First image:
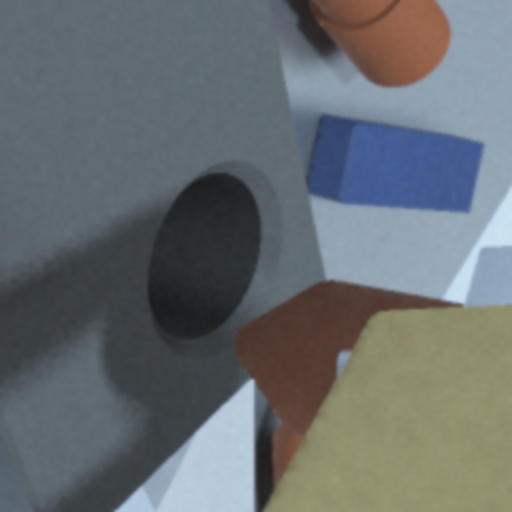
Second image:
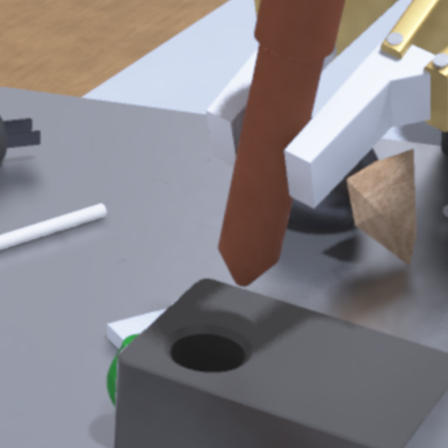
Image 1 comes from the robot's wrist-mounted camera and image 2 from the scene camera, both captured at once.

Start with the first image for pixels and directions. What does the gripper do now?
Tilt the gripped round peg's back end 5.0° down in the image and 4.5° farther from the camera, pivoting on its tip. Move the gripped round peg 8.5 mm up in the image and 11.7 mm farther from the camera. Then push it straight in.
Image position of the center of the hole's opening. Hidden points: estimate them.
[219, 260]
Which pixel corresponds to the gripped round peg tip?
[247, 342]
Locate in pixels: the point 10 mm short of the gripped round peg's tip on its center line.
[316, 357]
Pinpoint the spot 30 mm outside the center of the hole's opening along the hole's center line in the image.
[418, 321]
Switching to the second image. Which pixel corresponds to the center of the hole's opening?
[208, 348]
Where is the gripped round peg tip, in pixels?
[242, 282]
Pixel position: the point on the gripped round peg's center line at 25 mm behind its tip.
[257, 209]
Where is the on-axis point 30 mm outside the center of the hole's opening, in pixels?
[215, 257]
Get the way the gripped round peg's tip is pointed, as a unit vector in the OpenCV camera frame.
[-0.16, 0.82, 0.55]
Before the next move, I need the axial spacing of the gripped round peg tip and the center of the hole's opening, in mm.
16.0
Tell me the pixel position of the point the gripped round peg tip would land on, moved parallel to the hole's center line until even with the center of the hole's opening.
[238, 329]
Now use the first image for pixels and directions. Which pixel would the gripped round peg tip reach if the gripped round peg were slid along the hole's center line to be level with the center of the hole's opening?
[139, 307]
